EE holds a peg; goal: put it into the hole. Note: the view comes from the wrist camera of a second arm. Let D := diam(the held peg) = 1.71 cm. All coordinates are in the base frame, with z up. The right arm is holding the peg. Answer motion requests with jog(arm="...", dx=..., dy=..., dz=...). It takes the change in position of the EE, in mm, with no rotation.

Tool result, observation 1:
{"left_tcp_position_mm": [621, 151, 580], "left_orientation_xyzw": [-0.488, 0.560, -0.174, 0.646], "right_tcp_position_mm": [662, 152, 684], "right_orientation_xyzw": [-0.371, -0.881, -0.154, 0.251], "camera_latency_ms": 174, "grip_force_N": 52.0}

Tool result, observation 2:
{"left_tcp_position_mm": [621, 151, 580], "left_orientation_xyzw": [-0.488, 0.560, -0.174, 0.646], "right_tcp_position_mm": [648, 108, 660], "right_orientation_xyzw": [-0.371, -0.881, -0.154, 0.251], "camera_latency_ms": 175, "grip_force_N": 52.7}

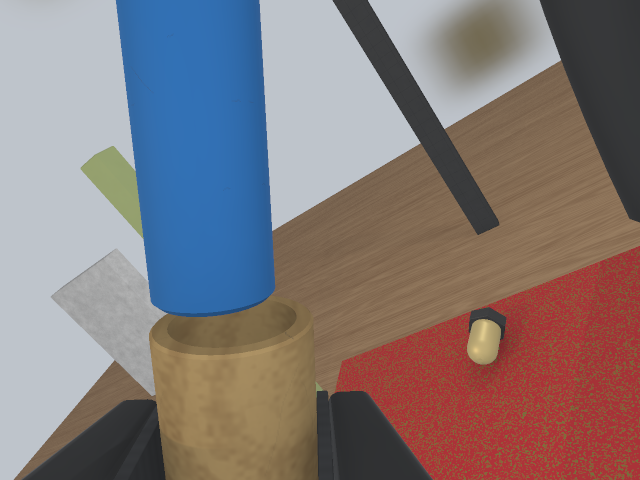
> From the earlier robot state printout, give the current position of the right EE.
[648, 108, 660]
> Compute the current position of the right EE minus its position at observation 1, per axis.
[-14, -44, -24]
